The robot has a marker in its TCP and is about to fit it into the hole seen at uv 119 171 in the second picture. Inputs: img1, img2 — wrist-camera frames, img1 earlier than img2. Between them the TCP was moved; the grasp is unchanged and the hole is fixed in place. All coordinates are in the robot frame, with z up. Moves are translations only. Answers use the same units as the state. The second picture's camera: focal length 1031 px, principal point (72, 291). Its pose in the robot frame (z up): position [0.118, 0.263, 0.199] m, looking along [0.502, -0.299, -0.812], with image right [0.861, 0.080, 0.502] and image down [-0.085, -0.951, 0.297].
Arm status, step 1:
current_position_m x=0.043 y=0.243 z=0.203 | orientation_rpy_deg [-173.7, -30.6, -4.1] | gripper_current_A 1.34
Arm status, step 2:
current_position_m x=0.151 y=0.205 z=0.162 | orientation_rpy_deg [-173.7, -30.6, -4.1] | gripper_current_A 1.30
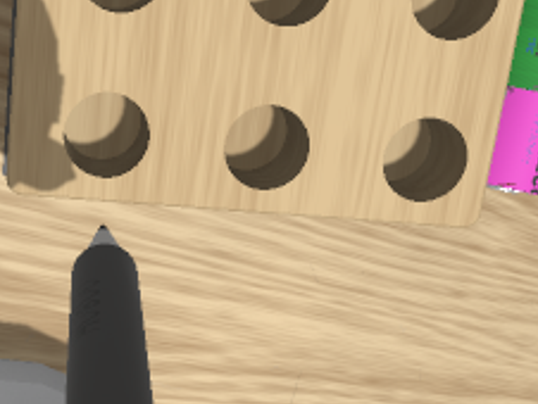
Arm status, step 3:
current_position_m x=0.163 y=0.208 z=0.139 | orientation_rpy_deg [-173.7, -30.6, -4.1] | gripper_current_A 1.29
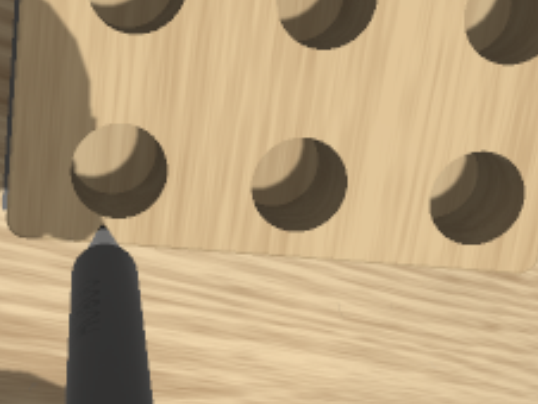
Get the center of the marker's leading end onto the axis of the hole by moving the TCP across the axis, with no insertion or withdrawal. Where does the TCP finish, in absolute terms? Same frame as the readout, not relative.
x=0.165 y=0.219 z=0.140
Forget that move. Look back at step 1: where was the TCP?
x=0.043 y=0.243 z=0.203
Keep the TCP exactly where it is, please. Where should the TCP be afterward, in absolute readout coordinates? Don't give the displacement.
x=0.163 y=0.208 z=0.139
